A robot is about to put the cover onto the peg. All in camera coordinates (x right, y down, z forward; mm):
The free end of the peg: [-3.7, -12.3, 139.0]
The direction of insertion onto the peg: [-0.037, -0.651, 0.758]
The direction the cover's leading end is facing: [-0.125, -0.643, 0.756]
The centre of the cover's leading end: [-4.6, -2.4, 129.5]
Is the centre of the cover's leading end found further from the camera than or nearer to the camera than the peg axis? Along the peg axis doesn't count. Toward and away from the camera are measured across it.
further

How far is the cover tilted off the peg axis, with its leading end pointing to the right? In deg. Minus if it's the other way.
-5

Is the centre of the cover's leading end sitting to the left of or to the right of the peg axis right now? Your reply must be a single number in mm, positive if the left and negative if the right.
1.4

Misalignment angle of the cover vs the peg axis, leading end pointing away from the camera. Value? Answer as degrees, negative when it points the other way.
0
